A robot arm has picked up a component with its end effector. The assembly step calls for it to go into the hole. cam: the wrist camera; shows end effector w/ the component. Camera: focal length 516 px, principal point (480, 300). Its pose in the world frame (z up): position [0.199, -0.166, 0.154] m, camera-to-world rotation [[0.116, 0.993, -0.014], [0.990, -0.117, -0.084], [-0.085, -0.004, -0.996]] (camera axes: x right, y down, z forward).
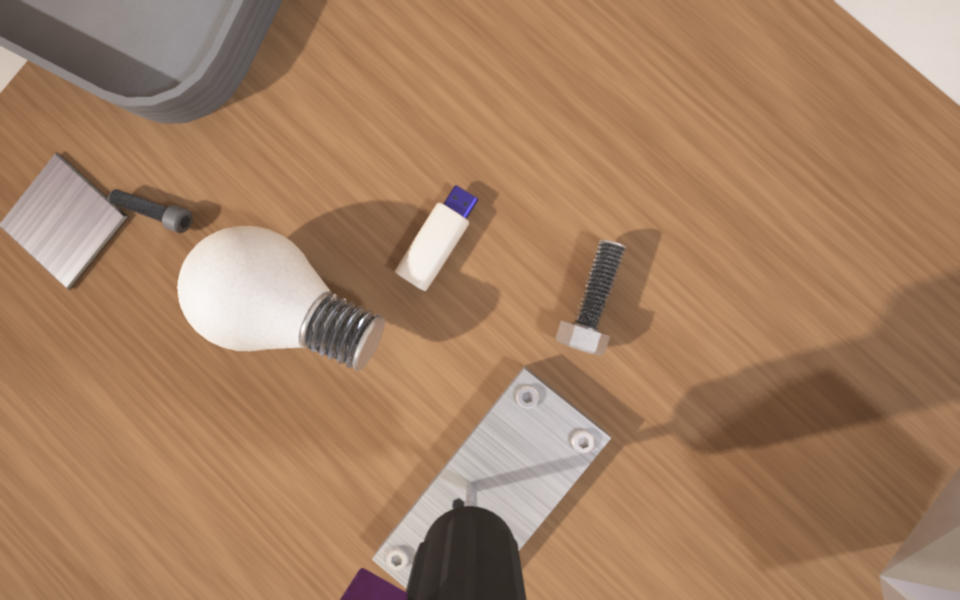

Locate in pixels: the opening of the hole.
(458, 505)
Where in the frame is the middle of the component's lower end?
(471, 487)
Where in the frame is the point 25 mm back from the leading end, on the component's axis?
(470, 526)
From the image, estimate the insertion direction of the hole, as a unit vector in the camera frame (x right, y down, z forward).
[0.09, 0.00, 1.00]
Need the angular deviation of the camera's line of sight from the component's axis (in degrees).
20
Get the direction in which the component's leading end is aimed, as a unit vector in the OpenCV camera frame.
[0.00, 0.00, 1.00]
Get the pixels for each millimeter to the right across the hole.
3.5
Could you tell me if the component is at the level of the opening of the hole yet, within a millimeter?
yes
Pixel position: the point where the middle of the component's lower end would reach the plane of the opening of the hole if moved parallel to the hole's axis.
(472, 487)
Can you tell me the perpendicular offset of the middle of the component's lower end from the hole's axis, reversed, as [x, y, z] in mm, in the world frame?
[4.7, -4.5, 0.0]
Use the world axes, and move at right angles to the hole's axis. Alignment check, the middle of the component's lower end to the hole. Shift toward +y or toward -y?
-y
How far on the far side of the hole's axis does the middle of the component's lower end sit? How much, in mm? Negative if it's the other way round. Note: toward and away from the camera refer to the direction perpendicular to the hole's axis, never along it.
-6.1
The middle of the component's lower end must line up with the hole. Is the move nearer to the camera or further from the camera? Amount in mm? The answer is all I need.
6.1 mm further
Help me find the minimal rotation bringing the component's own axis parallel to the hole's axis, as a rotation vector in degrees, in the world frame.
[5, -1, 0]
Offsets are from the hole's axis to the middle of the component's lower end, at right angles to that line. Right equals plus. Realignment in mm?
-2.2 mm
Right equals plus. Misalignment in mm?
2.2 mm
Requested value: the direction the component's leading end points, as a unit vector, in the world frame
[-0.01, -0.09, -1.00]
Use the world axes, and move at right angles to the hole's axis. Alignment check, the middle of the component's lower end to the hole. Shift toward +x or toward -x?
+x
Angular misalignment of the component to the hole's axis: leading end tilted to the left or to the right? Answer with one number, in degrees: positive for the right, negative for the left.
-5
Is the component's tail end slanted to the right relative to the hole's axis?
yes
